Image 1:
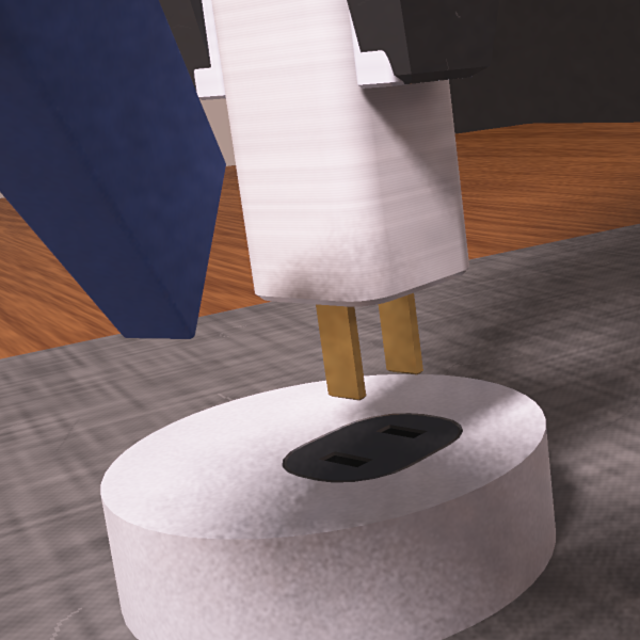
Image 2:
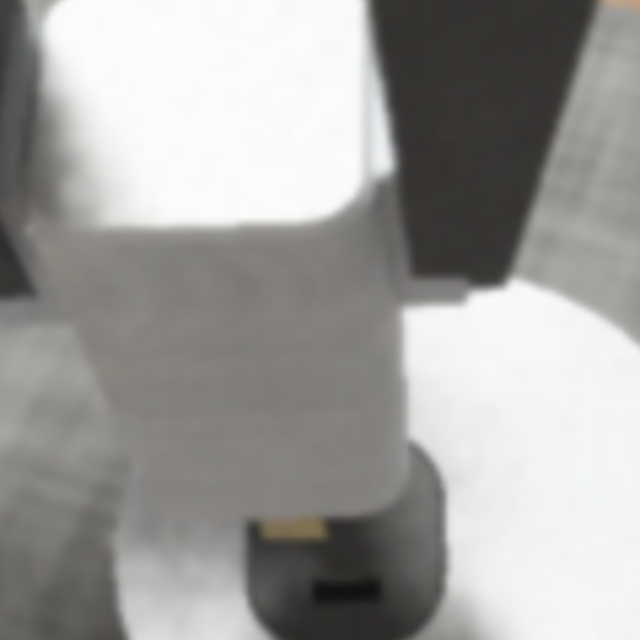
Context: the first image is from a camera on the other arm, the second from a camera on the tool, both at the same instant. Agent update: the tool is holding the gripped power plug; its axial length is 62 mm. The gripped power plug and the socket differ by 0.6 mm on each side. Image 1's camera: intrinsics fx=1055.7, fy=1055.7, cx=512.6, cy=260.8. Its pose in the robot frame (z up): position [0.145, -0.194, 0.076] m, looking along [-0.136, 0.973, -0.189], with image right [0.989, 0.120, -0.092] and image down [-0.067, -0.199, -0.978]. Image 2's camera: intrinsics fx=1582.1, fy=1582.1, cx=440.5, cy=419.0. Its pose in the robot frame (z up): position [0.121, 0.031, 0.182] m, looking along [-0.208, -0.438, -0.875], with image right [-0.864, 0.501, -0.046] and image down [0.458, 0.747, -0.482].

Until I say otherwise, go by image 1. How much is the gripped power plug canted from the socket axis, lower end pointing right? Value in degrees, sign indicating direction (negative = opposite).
0
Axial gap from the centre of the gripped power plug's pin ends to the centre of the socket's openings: 10.9 mm

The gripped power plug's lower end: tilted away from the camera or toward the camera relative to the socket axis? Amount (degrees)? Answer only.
0 degrees
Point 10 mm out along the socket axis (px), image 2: [336, 498]
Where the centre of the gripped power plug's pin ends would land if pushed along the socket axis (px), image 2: [308, 522]

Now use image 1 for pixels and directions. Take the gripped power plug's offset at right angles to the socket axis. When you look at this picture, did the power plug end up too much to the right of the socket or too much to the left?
right

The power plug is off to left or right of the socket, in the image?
Right
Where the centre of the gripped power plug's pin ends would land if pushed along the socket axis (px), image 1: [385, 453]
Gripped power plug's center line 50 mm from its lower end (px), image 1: [333, 47]
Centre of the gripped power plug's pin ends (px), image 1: [377, 384]

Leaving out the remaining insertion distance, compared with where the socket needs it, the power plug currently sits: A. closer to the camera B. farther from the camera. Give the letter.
A

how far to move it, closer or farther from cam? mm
farther, 4.5 mm
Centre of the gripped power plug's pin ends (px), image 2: [296, 479]
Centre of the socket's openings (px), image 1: [374, 444]
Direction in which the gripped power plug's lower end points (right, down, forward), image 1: [0.10, 0.98, 0.18]
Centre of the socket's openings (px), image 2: [345, 537]
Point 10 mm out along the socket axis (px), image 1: [366, 383]
